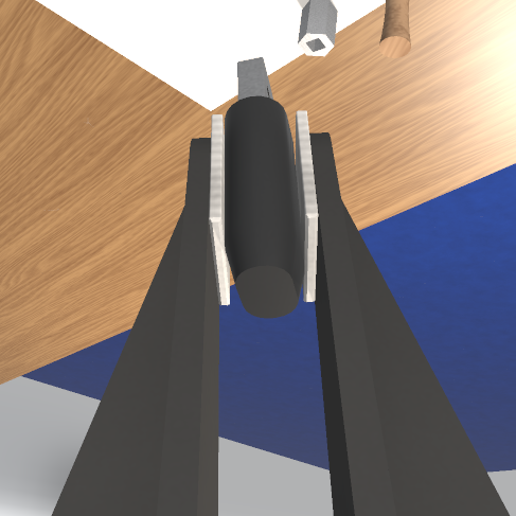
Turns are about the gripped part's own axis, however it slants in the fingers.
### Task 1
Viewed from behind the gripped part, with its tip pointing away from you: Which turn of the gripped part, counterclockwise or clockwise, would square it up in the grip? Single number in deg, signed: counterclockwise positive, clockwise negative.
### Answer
-10
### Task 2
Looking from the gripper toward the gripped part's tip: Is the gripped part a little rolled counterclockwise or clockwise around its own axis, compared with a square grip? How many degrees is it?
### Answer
Counterclockwise, 10 deg
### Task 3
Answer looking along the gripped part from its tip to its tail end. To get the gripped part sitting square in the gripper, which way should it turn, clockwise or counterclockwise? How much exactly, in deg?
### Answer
Counterclockwise, 10 deg
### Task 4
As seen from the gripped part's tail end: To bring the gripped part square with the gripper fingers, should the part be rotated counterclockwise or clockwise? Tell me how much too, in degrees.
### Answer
Clockwise, 10 deg
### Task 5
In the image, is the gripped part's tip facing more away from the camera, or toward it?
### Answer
Away
